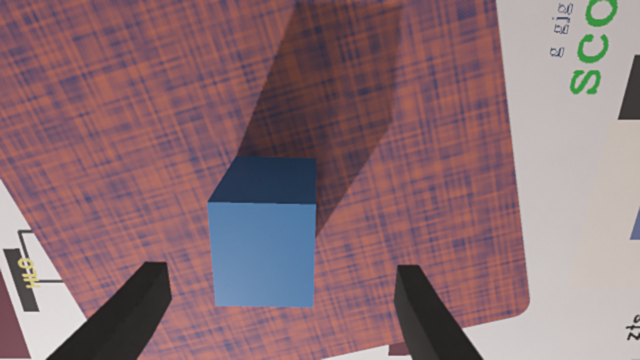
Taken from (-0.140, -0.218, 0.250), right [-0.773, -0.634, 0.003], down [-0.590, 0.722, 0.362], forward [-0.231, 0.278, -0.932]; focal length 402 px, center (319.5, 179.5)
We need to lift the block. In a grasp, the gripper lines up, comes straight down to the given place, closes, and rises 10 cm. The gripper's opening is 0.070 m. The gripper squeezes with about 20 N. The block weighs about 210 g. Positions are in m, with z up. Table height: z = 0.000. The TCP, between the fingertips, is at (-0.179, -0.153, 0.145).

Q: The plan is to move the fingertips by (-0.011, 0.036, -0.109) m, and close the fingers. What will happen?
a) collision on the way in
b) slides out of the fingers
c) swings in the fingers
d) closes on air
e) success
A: e

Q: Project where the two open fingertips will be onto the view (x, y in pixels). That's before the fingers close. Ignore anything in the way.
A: (217, 221) and (335, 223)
